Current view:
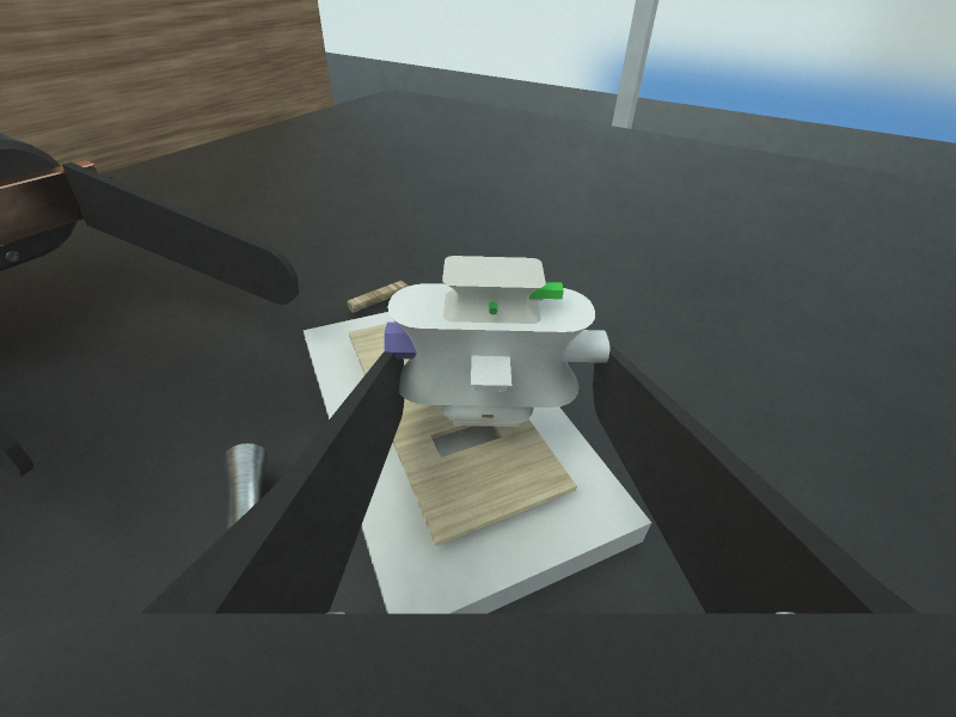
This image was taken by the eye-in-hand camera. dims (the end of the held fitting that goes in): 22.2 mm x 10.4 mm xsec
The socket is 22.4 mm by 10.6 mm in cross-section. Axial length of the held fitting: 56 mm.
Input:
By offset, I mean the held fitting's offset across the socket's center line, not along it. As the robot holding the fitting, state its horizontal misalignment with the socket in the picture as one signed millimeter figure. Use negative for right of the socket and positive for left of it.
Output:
-6.5 mm
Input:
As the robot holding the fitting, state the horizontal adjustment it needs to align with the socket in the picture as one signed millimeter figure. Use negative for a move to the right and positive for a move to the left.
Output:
+6.5 mm
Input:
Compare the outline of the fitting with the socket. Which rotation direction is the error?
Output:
Clockwise
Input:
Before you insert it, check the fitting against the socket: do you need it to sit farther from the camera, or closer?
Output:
Closer
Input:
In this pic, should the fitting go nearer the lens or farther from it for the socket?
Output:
Nearer
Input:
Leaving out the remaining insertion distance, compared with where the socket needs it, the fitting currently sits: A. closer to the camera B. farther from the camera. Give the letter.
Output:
B
